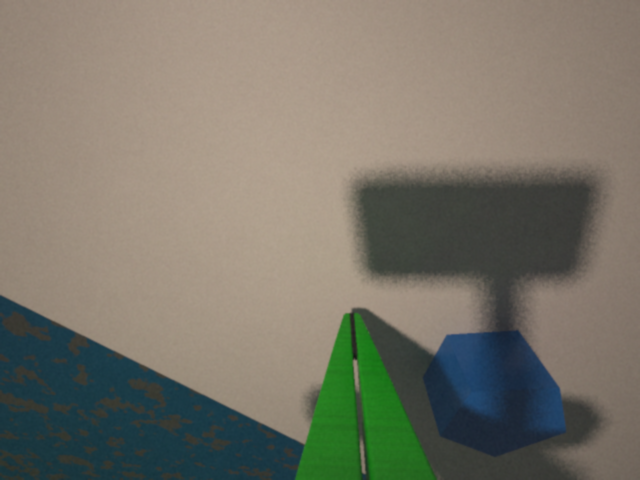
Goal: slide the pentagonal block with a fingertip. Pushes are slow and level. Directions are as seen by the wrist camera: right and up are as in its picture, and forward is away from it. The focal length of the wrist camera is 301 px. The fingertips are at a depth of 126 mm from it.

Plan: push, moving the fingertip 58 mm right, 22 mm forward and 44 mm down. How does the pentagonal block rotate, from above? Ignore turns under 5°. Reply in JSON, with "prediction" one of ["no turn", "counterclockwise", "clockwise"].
{"prediction": "counterclockwise"}
